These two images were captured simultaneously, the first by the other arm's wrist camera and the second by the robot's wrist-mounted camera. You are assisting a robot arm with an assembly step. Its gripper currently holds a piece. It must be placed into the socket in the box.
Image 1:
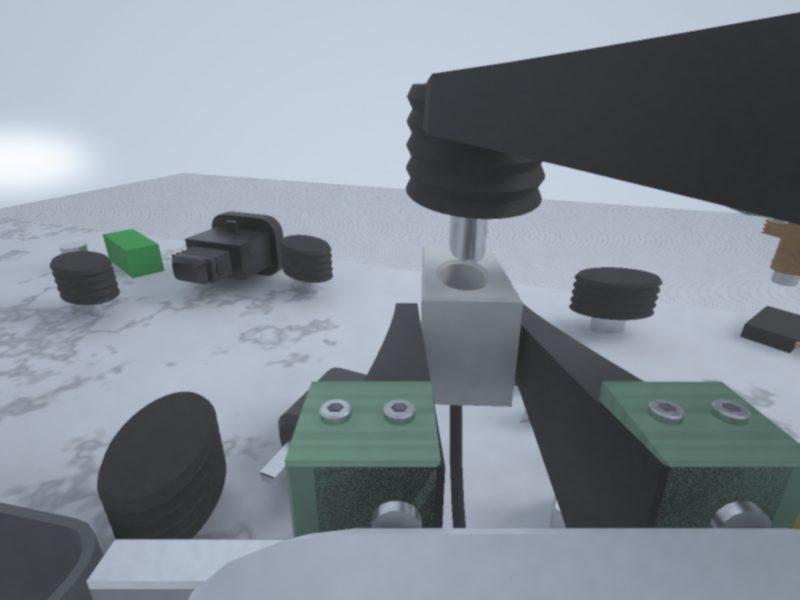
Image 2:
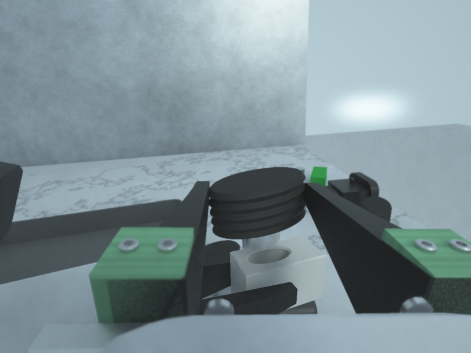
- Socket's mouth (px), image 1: (462, 273)
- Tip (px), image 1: (466, 247)
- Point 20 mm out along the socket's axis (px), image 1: (466, 195)
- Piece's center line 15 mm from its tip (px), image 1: (471, 185)
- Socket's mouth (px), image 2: (269, 254)
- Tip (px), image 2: (262, 243)
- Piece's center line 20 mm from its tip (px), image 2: (259, 208)
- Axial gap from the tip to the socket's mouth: 8 mm
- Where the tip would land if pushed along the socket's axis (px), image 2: (261, 256)
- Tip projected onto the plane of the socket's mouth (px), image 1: (464, 278)
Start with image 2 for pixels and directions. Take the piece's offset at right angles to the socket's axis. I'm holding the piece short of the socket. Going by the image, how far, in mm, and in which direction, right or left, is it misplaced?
4 mm, left
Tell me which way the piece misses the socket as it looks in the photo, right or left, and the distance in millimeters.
Left, 4 millimeters
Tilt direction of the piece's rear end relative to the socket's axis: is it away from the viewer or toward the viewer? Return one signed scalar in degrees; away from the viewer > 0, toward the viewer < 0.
-3
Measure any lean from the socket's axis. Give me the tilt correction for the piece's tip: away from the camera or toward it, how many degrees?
Toward the camera, 3°
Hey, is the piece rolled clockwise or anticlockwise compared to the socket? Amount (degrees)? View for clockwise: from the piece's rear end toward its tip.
0°
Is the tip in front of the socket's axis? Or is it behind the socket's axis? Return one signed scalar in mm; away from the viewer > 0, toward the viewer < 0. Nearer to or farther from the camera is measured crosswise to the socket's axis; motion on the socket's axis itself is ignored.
-2
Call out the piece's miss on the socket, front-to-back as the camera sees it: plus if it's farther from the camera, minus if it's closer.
-2 mm
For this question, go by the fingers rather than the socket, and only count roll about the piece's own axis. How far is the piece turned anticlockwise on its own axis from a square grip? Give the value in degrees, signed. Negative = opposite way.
19
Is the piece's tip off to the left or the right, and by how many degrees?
The right, 5°
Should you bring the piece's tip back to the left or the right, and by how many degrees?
The left, 5°
